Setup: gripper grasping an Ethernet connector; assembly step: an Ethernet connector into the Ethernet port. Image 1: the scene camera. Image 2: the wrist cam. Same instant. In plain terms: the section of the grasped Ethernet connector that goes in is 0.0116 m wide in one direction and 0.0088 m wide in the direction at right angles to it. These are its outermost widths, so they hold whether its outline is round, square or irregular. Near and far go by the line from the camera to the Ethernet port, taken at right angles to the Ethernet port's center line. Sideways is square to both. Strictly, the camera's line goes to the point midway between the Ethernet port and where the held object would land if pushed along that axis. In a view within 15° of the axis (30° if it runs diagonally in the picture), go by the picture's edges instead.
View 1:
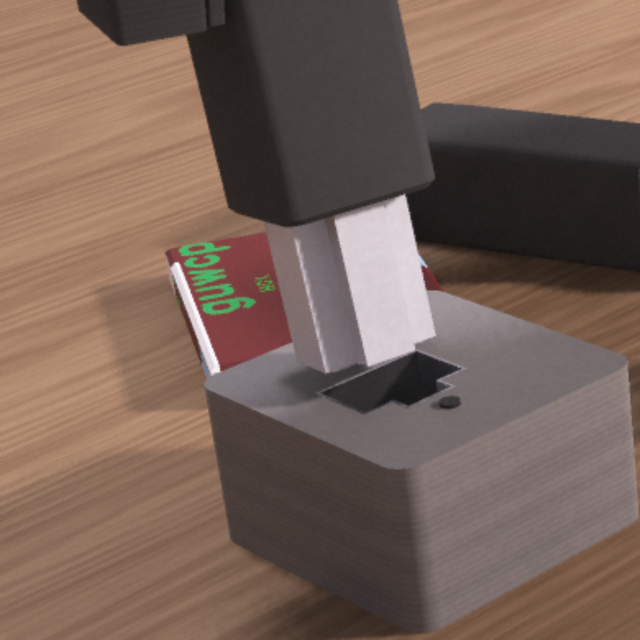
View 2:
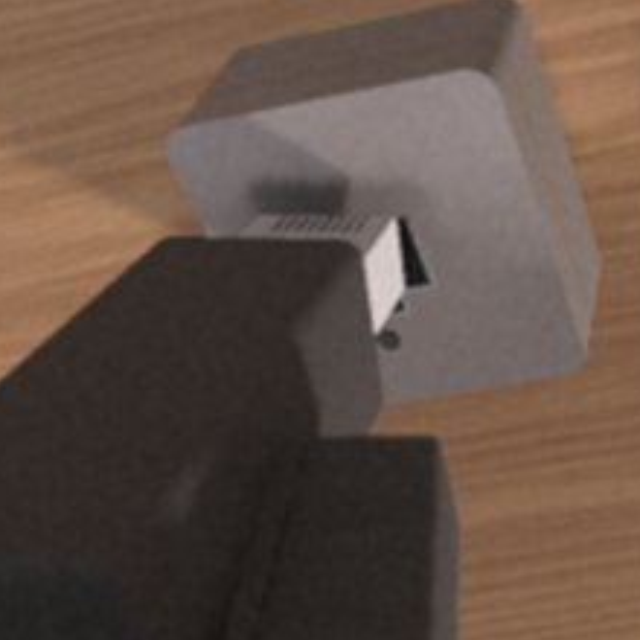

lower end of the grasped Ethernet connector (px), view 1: (367, 351)
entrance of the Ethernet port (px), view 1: (391, 381)
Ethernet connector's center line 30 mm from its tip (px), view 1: (296, 39)
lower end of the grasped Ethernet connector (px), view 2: (334, 251)
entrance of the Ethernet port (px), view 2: (356, 263)
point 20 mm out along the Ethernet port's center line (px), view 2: (294, 402)
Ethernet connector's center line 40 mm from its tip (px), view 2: (127, 511)
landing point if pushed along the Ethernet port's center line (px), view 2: (341, 236)
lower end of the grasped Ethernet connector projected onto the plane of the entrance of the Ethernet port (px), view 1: (370, 374)
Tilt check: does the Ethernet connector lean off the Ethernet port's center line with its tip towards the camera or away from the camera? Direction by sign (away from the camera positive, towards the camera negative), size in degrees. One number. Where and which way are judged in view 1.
-8
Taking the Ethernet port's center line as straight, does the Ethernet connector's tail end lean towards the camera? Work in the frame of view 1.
no
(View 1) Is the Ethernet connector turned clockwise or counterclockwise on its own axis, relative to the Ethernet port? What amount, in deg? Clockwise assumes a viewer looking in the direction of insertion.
clockwise, 12°
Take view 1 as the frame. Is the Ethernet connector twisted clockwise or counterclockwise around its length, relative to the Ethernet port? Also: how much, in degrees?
clockwise, 12°
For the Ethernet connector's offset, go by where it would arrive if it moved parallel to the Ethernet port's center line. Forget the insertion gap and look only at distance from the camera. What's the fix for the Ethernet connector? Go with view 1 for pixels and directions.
Move it toward the camera.
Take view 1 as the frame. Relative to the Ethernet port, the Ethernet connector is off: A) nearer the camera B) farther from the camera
B
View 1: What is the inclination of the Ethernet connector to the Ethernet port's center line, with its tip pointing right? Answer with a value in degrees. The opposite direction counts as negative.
5
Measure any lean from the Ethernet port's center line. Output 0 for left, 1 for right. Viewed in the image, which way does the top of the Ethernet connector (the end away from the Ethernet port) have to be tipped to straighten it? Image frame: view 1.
1
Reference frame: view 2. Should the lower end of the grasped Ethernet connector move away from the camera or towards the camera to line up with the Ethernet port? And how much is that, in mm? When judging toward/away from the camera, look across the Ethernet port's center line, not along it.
away, 1.9 mm
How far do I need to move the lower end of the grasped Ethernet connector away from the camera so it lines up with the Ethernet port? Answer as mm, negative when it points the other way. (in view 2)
1.9
